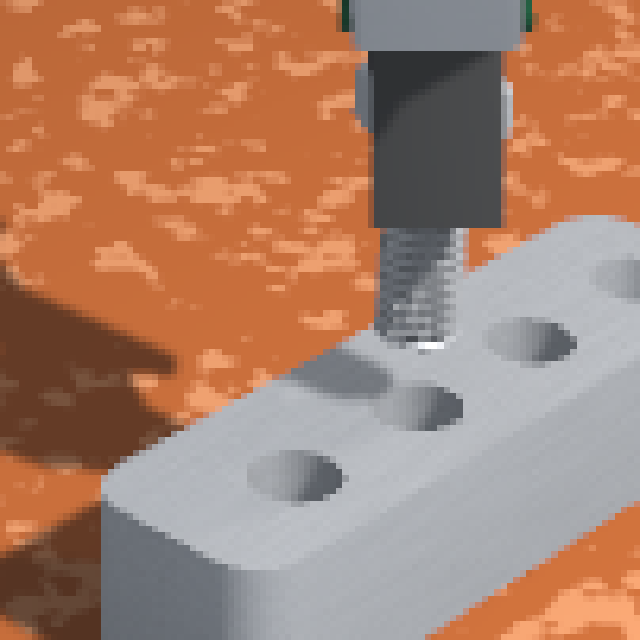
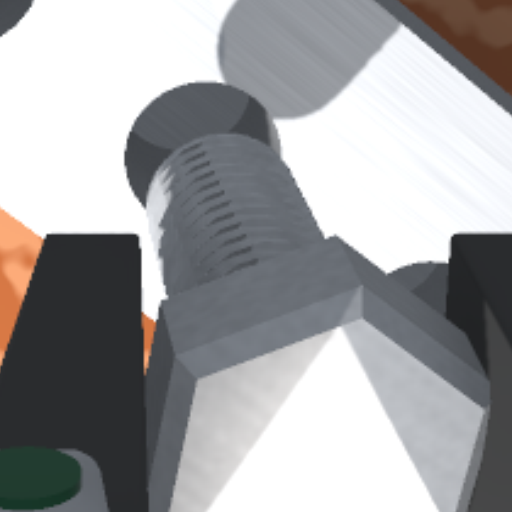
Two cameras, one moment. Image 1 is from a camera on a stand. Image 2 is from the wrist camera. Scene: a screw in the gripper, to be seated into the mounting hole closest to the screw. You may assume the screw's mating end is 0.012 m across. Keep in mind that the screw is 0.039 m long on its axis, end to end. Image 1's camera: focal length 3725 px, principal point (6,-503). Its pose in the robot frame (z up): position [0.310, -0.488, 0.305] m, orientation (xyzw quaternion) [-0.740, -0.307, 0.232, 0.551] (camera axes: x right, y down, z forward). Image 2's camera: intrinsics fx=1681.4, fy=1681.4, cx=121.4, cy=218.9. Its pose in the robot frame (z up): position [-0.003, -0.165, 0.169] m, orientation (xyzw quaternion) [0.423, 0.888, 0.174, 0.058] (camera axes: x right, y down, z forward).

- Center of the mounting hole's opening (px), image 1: (416,406)
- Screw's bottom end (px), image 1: (416,332)
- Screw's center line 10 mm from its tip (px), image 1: (421,265)
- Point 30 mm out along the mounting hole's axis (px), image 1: (421,210)
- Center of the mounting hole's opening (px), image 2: (203,157)
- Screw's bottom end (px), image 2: (220,201)
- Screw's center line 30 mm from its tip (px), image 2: (295,393)
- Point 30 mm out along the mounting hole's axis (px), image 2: (243,304)
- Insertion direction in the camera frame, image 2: [-0.05, -0.36, 0.93]
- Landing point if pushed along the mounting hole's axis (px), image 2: (206,154)
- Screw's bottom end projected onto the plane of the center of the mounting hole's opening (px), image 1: (414,404)
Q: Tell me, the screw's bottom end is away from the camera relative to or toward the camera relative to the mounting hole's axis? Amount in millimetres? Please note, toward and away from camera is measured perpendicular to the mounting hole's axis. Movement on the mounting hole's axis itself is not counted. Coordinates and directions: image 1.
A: Away, 0.3 mm
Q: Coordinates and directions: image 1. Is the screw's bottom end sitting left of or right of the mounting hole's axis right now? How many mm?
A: Left, 0.3 mm
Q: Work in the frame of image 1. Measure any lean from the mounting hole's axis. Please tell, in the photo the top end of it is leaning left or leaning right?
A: right
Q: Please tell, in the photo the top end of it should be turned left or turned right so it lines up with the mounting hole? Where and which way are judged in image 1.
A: left
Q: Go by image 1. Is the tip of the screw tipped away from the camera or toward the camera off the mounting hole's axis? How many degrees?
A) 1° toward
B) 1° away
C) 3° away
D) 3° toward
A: D
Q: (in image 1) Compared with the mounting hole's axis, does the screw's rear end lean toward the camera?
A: No
